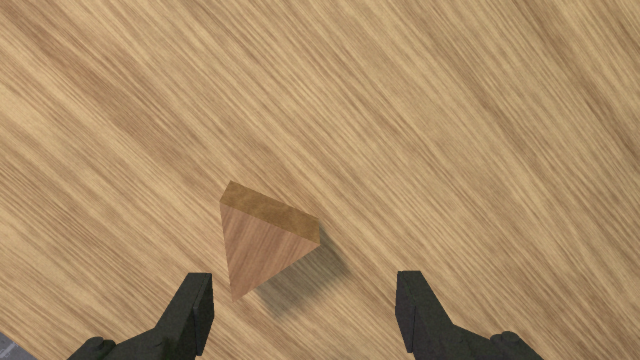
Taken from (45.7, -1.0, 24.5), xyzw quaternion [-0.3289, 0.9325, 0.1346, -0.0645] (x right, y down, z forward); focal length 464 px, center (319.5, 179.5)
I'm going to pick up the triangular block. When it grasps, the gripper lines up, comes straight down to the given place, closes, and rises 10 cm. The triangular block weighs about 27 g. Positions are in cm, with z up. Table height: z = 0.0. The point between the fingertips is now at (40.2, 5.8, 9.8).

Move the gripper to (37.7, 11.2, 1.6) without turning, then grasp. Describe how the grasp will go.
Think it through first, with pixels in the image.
Open fingertips: (222, 307) and (338, 306)
Their height above the table: 1.6 cm
Way in: clear.
Between the pads: nothing. They close 0.6 cm to the side of it.
Answer: The fingers miss it, and close on air.
